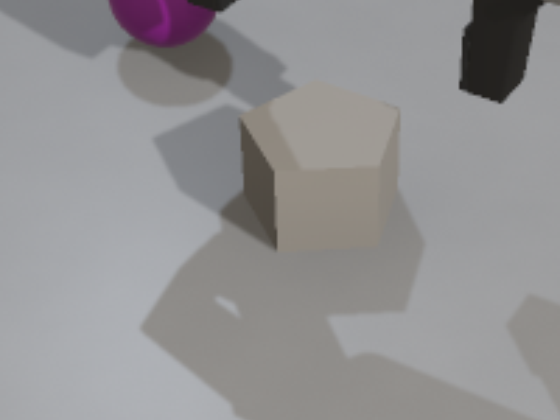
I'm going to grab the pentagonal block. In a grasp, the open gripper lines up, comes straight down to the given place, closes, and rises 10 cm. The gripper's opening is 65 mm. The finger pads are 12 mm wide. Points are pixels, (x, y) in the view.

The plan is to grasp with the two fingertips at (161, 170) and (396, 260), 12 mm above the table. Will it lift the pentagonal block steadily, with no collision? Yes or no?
No
